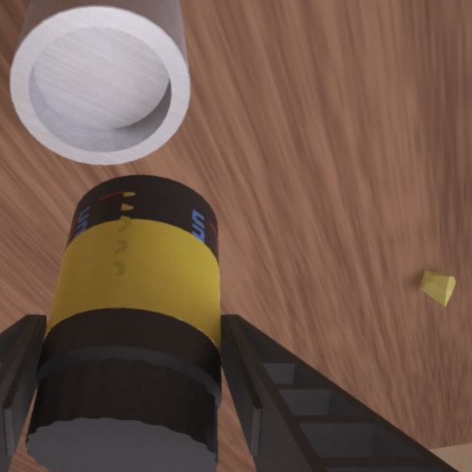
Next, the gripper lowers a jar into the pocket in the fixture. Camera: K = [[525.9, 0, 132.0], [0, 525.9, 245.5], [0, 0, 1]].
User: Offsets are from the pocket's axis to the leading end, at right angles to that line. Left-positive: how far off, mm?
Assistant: -15 mm

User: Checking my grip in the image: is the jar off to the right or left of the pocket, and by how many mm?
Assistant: Right, 15 mm

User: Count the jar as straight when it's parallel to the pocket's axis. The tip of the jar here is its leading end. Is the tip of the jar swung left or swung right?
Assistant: It's swung right.

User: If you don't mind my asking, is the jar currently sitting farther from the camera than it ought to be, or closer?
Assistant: farther

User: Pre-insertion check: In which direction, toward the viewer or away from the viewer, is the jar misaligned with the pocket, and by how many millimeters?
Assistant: Away from the viewer, 5 mm

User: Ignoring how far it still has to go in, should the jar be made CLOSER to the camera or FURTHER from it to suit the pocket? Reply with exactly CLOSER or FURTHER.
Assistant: CLOSER
